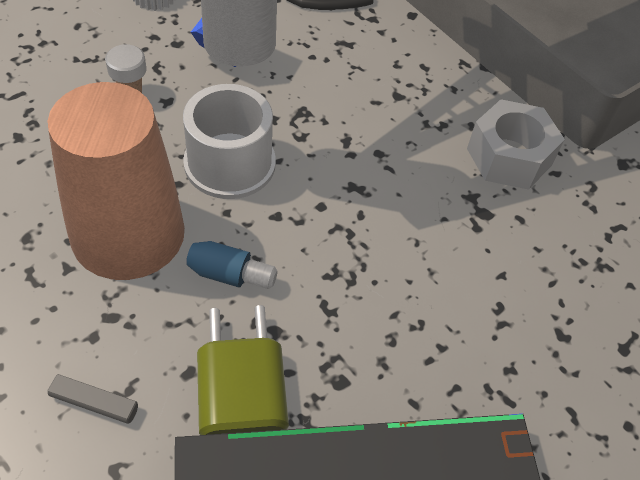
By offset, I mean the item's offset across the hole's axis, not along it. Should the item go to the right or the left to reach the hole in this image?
The left
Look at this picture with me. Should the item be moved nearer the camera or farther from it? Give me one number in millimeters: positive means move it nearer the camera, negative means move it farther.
+4.8 mm
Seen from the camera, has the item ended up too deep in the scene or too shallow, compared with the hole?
Too deep
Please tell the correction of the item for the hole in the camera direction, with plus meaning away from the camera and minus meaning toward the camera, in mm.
-4.8 mm
